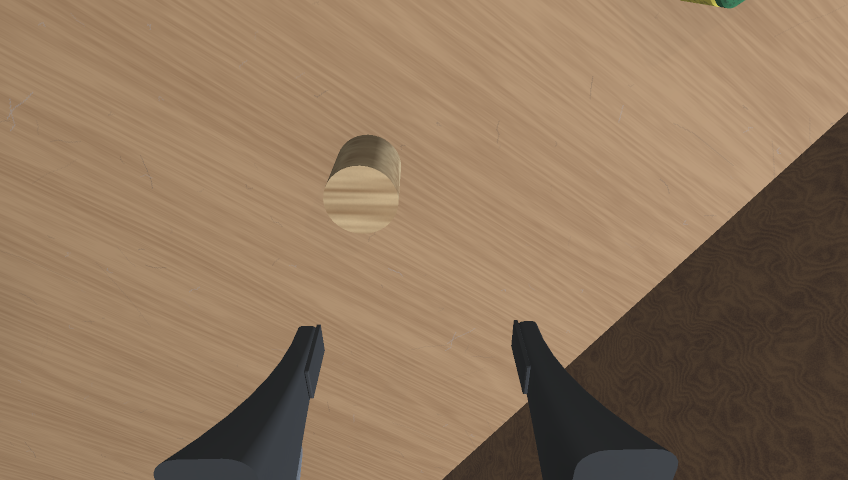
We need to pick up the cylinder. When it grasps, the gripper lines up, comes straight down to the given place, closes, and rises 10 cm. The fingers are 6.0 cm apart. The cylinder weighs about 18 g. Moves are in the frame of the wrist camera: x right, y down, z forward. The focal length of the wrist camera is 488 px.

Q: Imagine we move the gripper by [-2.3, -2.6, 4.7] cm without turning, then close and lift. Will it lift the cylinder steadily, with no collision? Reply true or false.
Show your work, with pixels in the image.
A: Open fingertips: [291, 250] and [437, 247]
Their height above the table: 4.9 cm
Way in: clear.
Between the pads: nothing. They close 0.9 cm short of it.
Answer: false

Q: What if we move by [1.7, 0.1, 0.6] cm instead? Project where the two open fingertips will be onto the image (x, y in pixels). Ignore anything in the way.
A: [377, 336] and [559, 332]

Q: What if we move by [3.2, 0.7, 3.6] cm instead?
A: [424, 337] and [577, 334]

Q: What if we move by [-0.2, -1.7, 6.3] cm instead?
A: [347, 270] and [482, 267]

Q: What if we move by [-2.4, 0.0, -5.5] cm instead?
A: [148, 390] and [442, 384]

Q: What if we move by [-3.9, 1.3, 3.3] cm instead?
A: [238, 353] and [394, 349]

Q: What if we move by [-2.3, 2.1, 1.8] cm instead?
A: [268, 385] and [437, 381]

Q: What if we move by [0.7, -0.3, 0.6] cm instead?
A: [346, 324] and [529, 320]
